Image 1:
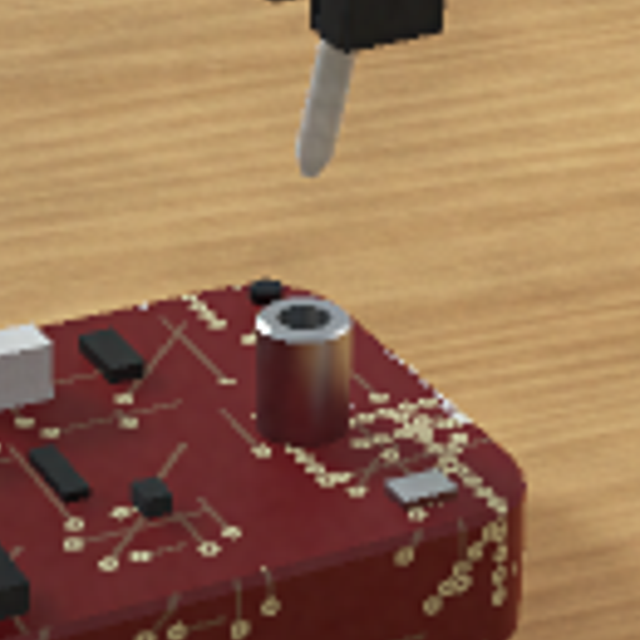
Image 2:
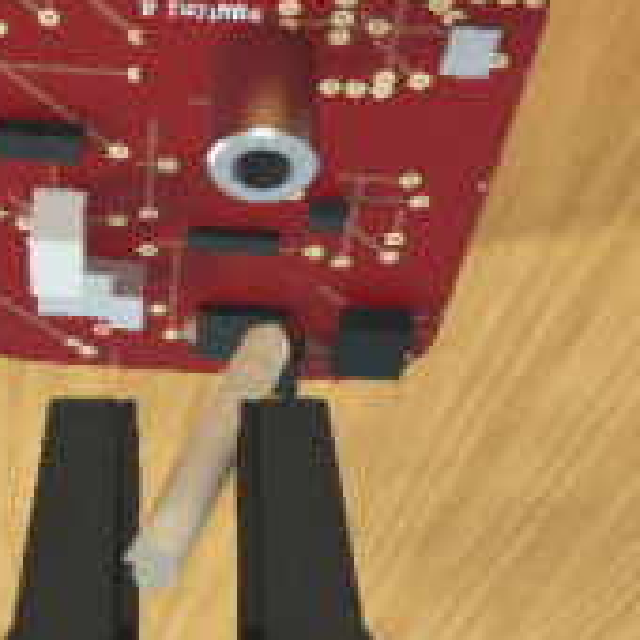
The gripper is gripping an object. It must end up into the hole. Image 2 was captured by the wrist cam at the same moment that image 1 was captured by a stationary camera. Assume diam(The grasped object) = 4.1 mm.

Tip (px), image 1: (308, 177)
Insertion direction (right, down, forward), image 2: [0.04, -0.90, 0.44]
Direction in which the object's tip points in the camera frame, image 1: [-0.22, 0.97, -0.07]
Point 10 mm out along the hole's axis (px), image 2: (259, 259)
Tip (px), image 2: (274, 331)
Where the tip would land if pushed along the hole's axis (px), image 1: (306, 324)
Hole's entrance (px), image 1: (304, 317)
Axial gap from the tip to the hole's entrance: 17.2 mm
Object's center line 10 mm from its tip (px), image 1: (329, 84)
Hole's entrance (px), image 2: (262, 169)
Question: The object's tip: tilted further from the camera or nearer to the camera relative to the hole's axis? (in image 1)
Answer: Nearer
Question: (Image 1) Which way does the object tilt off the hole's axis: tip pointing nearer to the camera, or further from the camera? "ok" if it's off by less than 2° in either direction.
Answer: Nearer
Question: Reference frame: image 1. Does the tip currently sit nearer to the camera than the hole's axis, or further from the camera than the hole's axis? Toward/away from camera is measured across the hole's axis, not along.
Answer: Nearer
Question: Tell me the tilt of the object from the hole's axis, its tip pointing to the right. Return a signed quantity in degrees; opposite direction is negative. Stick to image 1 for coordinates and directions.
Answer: -12.2
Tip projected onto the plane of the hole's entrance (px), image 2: (277, 174)
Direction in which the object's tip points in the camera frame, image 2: [0.30, -0.60, 0.74]
